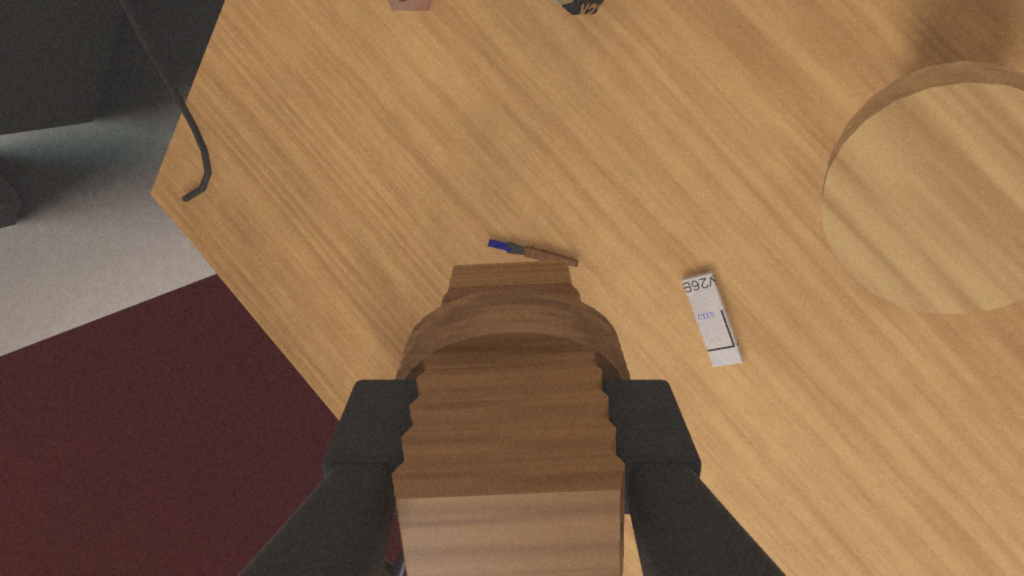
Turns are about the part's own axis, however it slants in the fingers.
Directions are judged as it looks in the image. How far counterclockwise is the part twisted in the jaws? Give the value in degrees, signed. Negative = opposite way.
3

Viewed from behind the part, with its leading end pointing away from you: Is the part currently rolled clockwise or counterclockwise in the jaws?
Counterclockwise

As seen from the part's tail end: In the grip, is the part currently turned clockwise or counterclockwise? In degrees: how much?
3° counterclockwise

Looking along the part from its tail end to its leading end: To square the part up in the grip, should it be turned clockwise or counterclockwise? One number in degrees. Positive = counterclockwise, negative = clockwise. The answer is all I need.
-3
